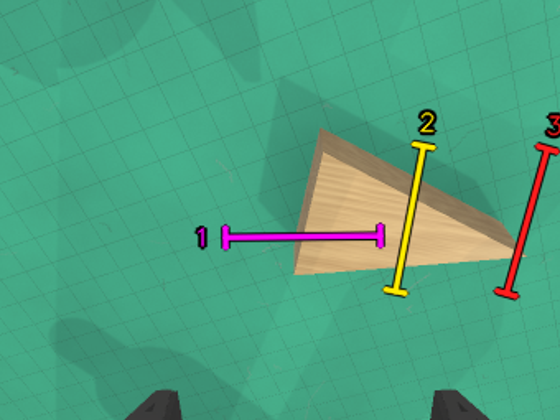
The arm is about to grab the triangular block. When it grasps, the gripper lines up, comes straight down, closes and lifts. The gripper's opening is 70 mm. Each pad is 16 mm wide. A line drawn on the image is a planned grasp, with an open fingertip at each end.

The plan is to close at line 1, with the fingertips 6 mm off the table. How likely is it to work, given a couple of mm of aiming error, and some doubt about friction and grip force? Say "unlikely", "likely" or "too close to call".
unlikely
